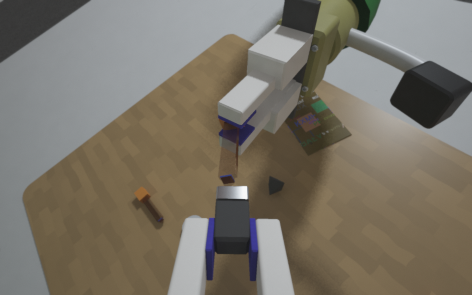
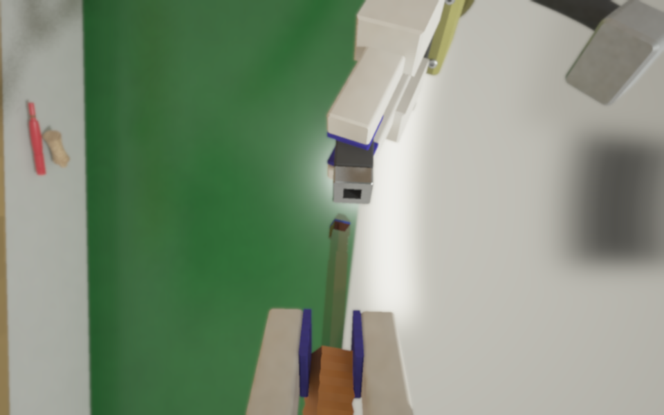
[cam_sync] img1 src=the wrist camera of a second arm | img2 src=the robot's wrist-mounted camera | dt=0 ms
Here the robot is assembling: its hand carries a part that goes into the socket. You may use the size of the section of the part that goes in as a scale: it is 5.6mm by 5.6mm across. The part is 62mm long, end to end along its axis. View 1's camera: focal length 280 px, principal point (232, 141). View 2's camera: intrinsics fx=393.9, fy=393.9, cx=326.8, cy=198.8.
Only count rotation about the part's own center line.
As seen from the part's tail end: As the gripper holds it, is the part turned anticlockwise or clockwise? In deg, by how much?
Clockwise, 18°
